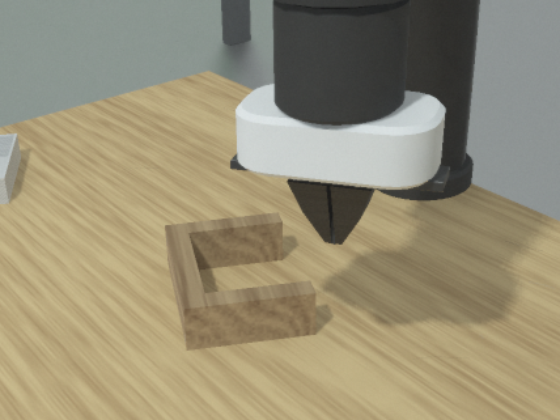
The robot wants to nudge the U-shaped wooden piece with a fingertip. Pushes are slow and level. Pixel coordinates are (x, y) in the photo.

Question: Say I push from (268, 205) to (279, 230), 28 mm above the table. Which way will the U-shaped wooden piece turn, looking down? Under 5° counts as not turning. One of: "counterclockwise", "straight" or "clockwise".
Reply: clockwise
